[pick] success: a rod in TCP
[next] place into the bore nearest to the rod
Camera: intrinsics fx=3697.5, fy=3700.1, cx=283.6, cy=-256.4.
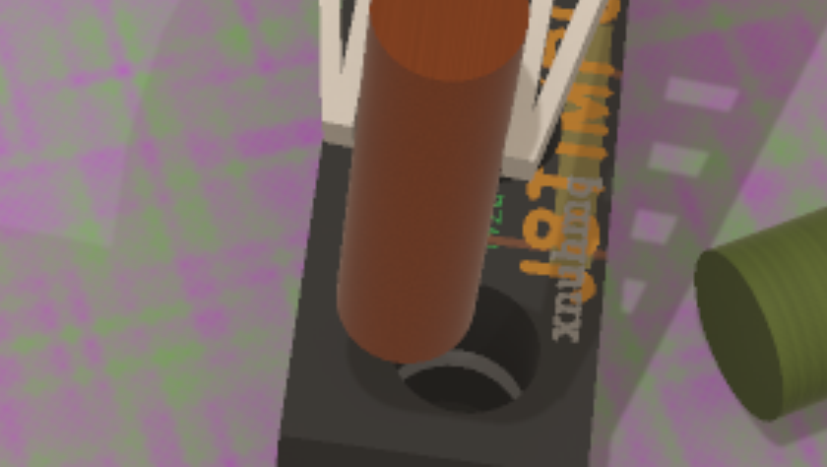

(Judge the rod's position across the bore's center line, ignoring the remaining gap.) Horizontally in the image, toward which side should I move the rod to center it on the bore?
The right.
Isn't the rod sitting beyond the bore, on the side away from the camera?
No
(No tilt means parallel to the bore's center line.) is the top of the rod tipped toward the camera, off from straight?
yes
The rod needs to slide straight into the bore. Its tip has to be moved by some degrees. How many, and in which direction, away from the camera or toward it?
6.4 degrees, toward the camera.
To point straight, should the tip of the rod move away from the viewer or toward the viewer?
toward
